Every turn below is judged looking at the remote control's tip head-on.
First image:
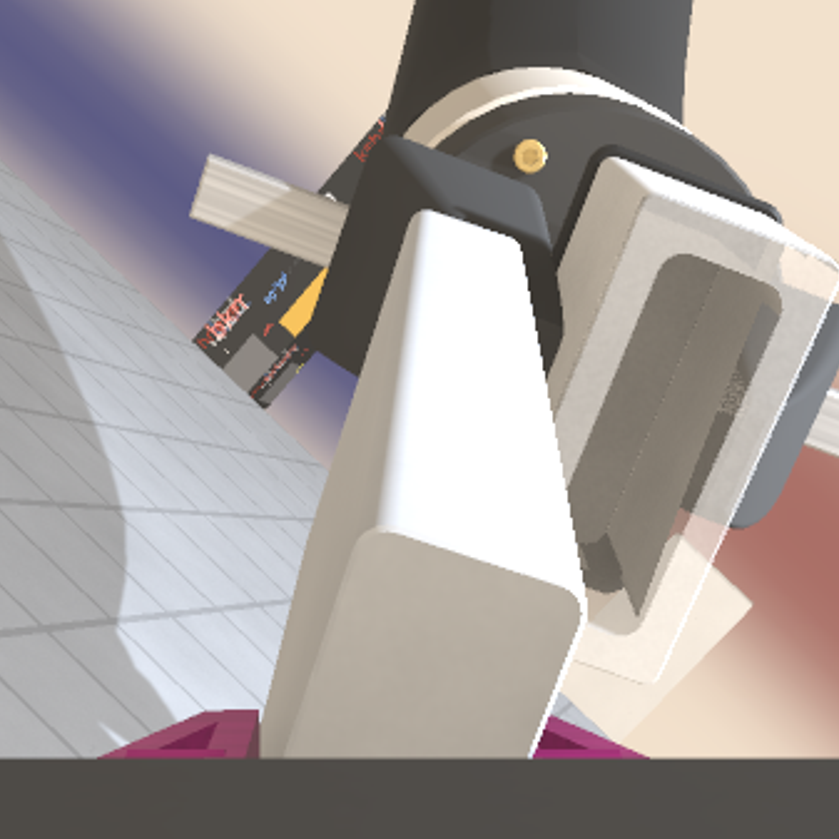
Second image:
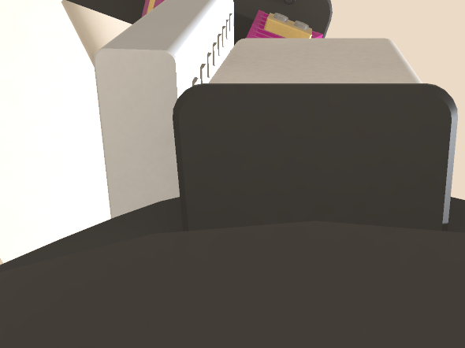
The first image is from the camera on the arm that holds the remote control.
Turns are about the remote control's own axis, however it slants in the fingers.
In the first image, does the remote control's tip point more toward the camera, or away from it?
away
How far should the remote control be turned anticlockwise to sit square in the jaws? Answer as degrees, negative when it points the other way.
-18
